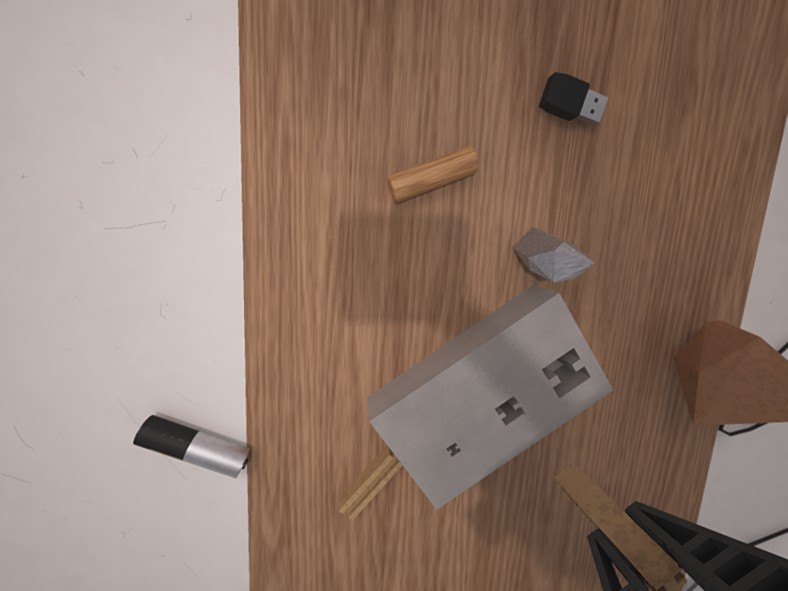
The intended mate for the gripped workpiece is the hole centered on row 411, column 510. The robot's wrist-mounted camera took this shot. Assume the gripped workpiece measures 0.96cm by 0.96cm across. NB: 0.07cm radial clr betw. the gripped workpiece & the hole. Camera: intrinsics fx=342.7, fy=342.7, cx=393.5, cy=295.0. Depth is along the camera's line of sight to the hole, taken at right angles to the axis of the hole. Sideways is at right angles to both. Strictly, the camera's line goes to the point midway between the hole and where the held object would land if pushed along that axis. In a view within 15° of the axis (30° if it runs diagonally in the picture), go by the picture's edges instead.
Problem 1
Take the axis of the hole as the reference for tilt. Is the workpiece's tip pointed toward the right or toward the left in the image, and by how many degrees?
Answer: Toward the left, 2°
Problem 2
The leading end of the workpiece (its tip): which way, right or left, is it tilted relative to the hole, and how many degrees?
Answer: Left, 2°
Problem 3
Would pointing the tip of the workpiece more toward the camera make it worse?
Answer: Yes
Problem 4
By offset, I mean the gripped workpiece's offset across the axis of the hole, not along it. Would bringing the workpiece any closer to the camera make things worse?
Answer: No
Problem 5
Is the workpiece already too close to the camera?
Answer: No
